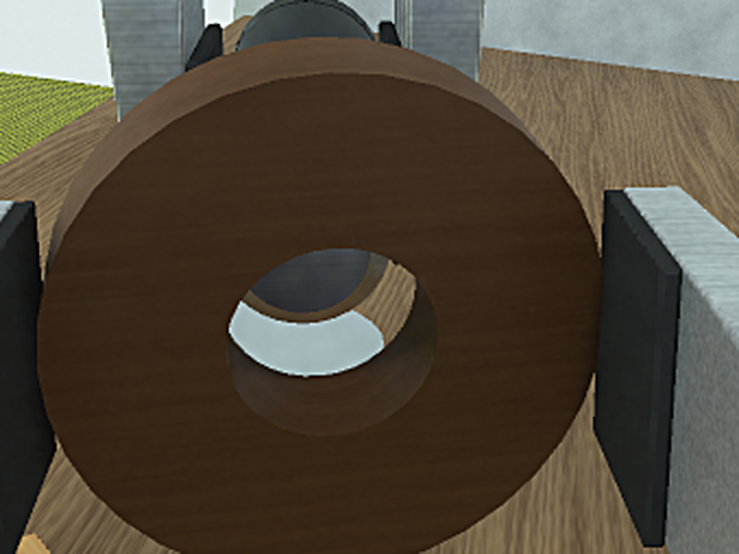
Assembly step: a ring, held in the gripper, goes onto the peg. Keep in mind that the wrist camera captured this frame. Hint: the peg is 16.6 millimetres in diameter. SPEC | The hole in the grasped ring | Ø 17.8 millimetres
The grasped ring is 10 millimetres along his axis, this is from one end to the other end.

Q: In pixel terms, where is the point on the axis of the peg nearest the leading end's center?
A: [302, 266]
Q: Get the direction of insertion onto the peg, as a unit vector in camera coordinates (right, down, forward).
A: [-0.09, -0.32, 0.94]
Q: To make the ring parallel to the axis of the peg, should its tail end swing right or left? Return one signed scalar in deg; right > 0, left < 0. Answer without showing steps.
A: -7
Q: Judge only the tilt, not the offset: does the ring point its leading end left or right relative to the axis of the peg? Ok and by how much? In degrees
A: 7 degrees left
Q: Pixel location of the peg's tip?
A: [303, 250]
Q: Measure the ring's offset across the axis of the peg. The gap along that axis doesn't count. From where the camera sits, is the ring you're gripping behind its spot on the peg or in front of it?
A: Behind
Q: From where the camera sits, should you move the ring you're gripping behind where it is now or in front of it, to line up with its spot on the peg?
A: In front
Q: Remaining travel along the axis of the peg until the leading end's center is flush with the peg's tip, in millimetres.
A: 3.9 mm
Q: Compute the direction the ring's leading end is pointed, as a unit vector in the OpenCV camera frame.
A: [-0.21, -0.38, 0.90]
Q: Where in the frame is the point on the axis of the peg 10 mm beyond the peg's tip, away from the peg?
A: [301, 293]
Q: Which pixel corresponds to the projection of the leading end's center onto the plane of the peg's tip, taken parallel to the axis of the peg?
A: [318, 273]
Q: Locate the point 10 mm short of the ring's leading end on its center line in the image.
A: [333, 344]
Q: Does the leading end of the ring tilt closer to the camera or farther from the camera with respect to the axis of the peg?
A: closer
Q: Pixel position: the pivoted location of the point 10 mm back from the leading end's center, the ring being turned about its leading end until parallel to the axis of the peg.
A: [319, 337]
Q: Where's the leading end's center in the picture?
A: [318, 290]
